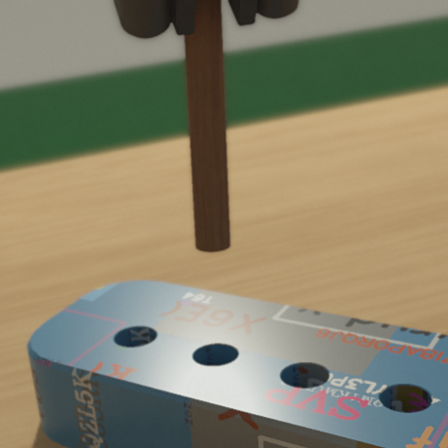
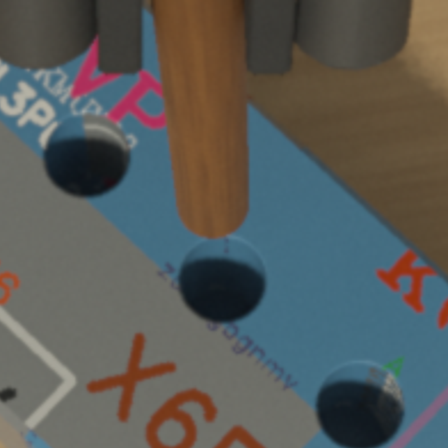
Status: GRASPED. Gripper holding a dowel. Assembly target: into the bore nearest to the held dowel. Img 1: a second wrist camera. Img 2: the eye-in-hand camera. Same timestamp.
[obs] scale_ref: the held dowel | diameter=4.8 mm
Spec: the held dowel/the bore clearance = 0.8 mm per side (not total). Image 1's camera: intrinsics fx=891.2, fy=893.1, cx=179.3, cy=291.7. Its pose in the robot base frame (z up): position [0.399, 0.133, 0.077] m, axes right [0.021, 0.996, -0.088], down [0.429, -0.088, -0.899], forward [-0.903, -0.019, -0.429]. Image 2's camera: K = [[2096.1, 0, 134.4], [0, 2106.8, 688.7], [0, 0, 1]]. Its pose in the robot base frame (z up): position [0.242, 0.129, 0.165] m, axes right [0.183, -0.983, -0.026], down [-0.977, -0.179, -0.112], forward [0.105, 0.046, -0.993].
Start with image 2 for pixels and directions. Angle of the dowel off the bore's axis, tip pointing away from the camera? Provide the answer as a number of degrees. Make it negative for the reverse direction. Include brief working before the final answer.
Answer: If it were straight, the dowel would be seen about 19° from end-on
It's seen about 18° from end-on
Its rear end leans 19 - 18 = 1° towards the camera, so its tip points away from the camera
Answer: 1
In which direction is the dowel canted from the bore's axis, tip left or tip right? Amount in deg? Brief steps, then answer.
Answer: Tip at [213, 202]
30 mm back along its center line: [199, 16]
If it were straight, that would be at [219, 4]
The difference has a component of 19.4 px left
At about 19.3 px/mm, that's 19.4 / 19.3 = 1.0 mm
Its rear end leans asin(1.0 / 30) = 2° that way, so its tip points right
Answer: 2° right
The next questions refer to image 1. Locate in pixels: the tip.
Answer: [213, 245]
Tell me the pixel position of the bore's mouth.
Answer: [215, 354]
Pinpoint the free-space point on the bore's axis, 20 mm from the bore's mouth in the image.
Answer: [204, 223]
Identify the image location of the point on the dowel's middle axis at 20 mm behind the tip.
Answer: [206, 96]
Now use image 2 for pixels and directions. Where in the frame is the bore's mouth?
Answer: [222, 279]
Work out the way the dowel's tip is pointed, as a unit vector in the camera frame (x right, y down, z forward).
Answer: [0.06, 0.09, 0.99]
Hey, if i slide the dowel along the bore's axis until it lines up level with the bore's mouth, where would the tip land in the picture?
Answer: [210, 279]
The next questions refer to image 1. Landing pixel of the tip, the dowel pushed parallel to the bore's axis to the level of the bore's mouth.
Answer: [221, 353]
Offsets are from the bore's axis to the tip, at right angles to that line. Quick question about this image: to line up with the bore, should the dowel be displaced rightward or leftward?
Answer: It should be displaced leftward.
